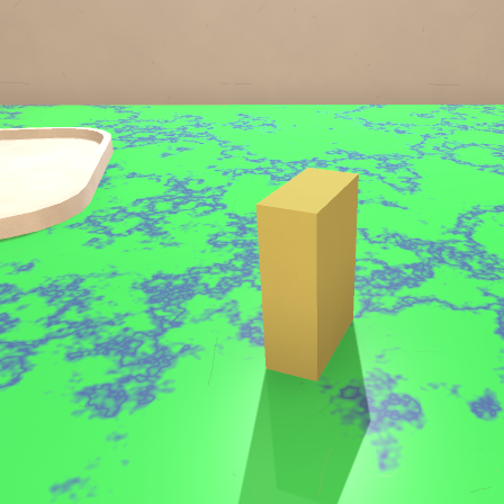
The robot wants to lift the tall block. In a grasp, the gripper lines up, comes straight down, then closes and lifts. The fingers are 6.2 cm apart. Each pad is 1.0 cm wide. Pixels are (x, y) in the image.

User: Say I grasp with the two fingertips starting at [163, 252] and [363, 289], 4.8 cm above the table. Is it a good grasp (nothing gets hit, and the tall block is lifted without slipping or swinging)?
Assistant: No
